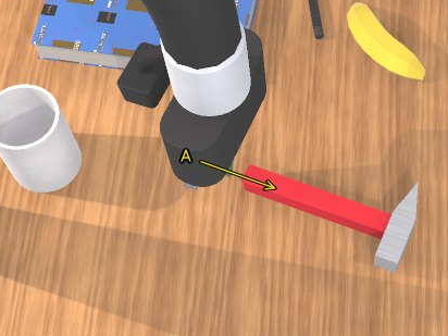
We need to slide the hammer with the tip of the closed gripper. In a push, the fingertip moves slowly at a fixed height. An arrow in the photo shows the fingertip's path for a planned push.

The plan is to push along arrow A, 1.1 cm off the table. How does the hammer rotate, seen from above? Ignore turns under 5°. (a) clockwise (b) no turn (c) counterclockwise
b
